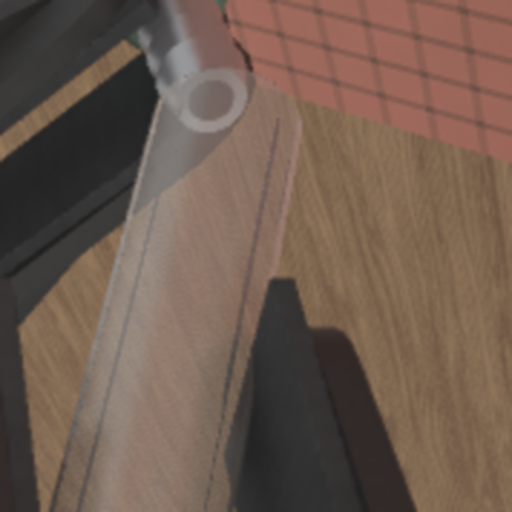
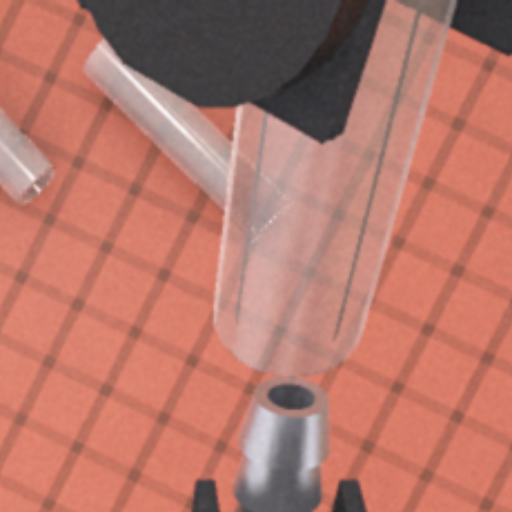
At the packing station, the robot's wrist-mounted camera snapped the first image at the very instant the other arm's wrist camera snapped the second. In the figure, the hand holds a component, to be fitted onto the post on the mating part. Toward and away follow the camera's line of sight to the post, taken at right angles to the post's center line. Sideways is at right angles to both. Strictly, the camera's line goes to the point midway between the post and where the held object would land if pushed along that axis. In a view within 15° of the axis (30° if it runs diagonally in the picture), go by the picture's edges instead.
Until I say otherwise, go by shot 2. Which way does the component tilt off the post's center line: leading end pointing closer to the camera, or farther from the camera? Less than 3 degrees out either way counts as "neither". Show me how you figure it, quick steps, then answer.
If it were straight, the component would be seen about 61° from end-on
It's seen about 39° from end-on
Its tail end leans 61 - 39 = 22° closer to the camera, so its leading end points farther from the camera
Answer: Farther
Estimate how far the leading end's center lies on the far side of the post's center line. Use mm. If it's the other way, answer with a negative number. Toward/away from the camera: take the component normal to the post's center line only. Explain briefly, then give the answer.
Shot 2: leading end at (287, 318), post at (291, 396)
Shot 1: leading end at (227, 123), post at (211, 100)
Let g be the gap along the axis, d the offset away from shot 2's camera, and s the offset to the right in shot 2
s ≈ -1.1 mm
In shot 2 it looks 5.8 mm out along the axis: 0.85 g + 0.53 d = 5.8
In shot 1 it looks 0.5 mm across the axis (right is positive): 1.0 d + 0.09 s = 0.5
Solving: g = 6.5 mm, d = 0.6 mm
Answer: 0.6
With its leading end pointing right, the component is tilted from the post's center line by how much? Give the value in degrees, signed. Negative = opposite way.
-2
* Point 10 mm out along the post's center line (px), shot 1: (236, 159)
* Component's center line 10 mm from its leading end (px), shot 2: (306, 226)
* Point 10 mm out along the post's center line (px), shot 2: (308, 281)
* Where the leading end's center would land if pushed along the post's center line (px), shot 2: (277, 390)
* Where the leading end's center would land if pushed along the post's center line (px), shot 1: (211, 86)
